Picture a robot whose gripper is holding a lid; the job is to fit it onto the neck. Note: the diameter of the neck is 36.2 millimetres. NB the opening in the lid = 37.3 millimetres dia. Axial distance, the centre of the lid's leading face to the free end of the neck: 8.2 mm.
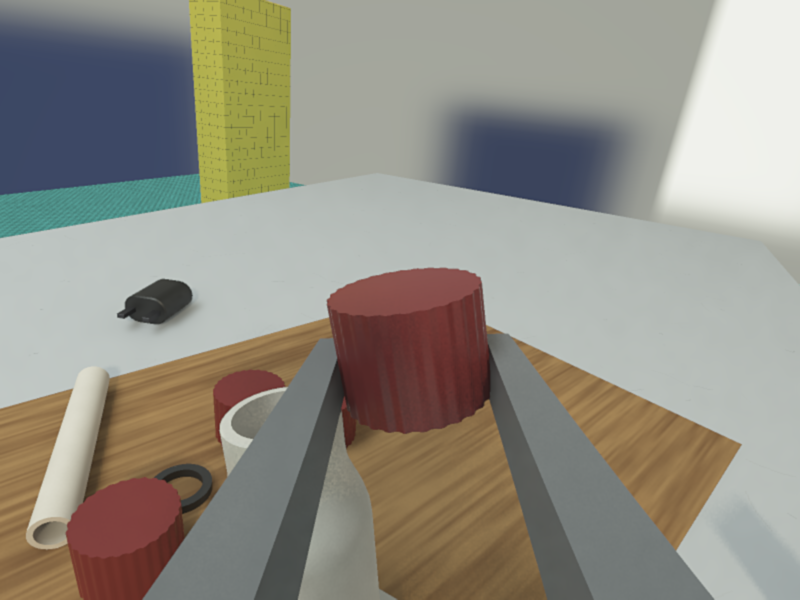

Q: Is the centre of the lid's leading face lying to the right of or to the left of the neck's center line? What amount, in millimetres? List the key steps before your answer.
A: Leading end at [418, 391], neck at [281, 412]
Gap along the axis ≈ 8.2 mm
Pushed straight on, it lands at [419, 417]
Its miss has a component of 136.8 px to the right
Scale that way ≈ 3.39 px/mm
Offset = 136.8 / 3.39 = 40.4 mm
Answer: right, 40.4 mm
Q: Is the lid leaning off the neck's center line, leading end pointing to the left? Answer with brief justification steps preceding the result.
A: Leading end at [418, 391]
30 mm back along its center line: [404, 292]
If it were straight, that would be at [413, 290]
The difference has a component of 9.6 px to the left
At about 3.7 px/mm, that's 9.6 / 3.7 = 2.6 mm
Its back end leans asin(2.6 / 30) = 5° that way, so its leading end points to the right
Answer: no
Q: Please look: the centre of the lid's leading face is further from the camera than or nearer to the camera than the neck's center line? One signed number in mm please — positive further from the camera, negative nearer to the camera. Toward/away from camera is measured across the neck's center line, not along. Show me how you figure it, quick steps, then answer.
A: Leading end at [418, 391], neck at [281, 412]
Gap along the axis ≈ 8.2 mm
Pushed straight on, it lands at [419, 417]
Its miss has a component of 21.7 px nearer to the camera
Scale that way ≈ 1.69 px/mm
Offset = 21.7 / 1.69 = 12.8 mm
Answer: -12.8
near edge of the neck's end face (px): [276, 444]
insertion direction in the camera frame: [0.05, 0.96, 0.29]
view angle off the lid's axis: 62°
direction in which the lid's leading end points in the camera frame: [0.14, 0.94, 0.30]
